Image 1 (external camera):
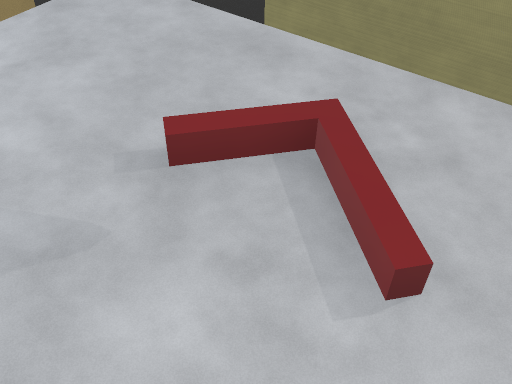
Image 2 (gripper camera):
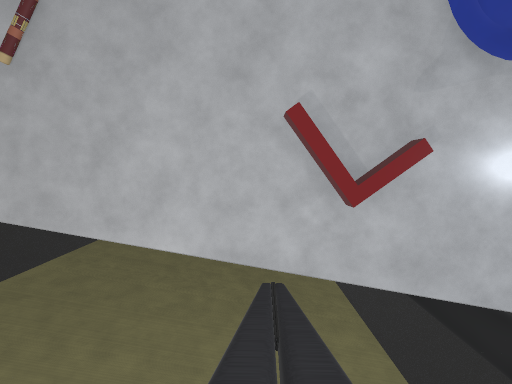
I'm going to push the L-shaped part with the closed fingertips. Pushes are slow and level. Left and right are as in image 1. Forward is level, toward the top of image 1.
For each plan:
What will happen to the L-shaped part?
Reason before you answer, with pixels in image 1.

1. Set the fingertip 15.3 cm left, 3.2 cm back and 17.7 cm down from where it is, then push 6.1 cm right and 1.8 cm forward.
Center of mass: (307, 162)
Path: (270, 174) to (368, 156)
Looking along the push, its line passes 0.1 cm right of the center of mass.
That leaves almost no lever to turn it.
Answer: It slides along with almost no turn.
